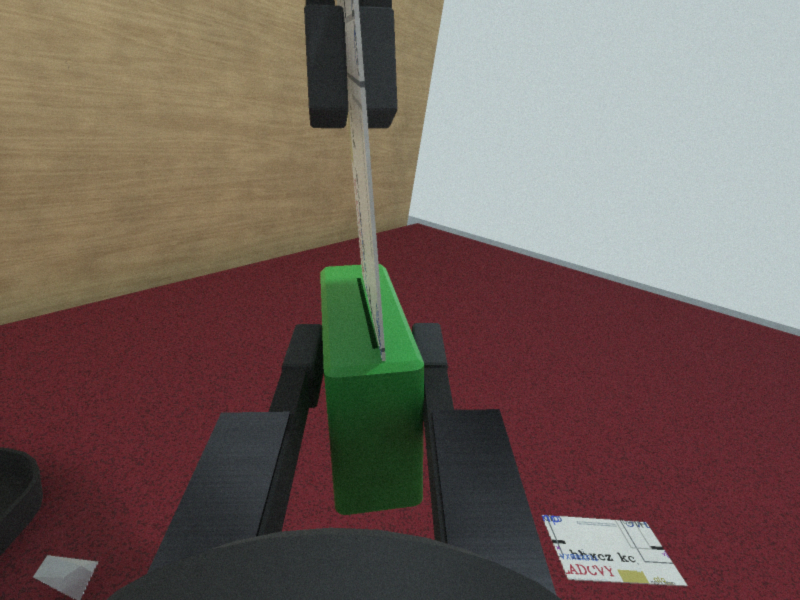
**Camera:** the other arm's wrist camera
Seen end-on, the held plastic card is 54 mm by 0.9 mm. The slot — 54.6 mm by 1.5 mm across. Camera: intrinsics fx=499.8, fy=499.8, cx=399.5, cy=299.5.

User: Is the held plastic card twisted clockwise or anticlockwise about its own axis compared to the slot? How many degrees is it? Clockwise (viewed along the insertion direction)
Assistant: 0.0 degrees

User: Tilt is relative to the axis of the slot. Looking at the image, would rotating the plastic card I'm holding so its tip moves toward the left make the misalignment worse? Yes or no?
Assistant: No

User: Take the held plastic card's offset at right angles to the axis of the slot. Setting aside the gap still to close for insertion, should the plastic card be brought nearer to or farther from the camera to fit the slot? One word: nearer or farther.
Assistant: farther

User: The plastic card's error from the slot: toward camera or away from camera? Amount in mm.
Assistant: Toward camera, 7.6 mm.

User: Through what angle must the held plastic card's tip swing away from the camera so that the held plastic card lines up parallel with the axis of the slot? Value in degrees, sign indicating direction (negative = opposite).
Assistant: -4.6

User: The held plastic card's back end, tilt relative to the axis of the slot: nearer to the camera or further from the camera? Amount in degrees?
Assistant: 4.6 degrees nearer
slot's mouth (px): [365, 307]
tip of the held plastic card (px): [372, 310]
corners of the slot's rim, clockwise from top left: [356, 278], [360, 278], [378, 347], [372, 347]
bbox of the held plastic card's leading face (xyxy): [362, 275, 385, 358]
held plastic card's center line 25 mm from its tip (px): [365, 231]
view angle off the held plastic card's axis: 61.4 degrees
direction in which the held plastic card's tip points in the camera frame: [0.05, 0.88, 0.46]
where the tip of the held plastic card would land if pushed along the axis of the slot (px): [372, 317]
